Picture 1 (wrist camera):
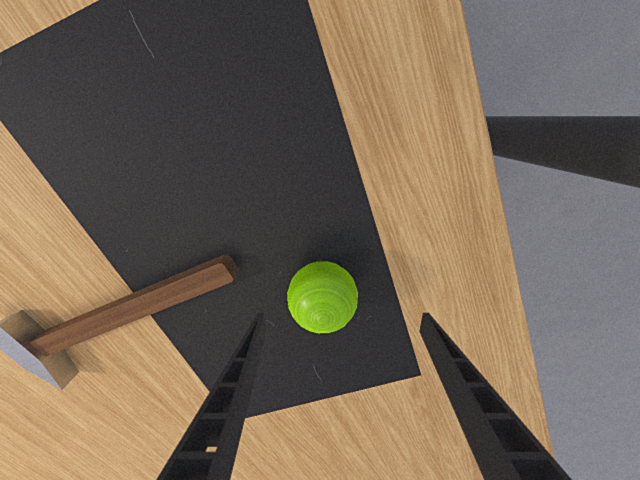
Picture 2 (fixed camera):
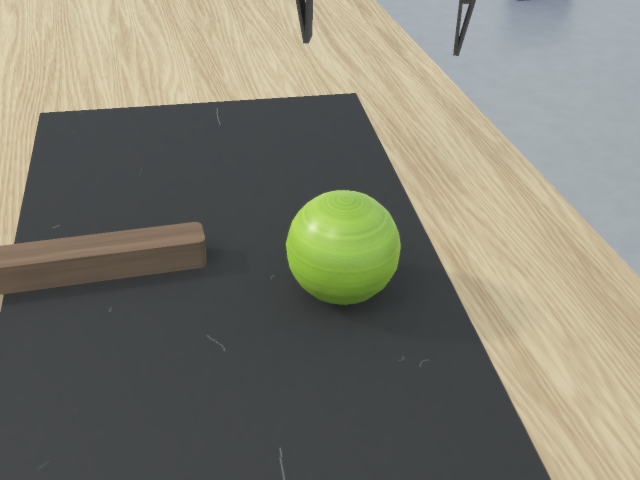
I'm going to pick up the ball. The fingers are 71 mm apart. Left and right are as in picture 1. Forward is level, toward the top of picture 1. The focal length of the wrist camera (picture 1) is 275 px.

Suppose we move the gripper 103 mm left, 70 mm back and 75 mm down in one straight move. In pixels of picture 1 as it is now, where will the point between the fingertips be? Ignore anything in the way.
(205, 327)

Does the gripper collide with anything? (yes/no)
no

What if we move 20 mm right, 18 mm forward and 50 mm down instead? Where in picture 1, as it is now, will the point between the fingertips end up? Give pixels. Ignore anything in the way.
(371, 242)

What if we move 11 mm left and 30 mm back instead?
(319, 369)

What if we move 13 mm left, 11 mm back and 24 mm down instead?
(315, 307)

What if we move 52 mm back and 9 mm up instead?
(340, 416)

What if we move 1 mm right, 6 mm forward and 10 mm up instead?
(347, 327)

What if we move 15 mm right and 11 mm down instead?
(371, 307)

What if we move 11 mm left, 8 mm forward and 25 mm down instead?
(318, 278)
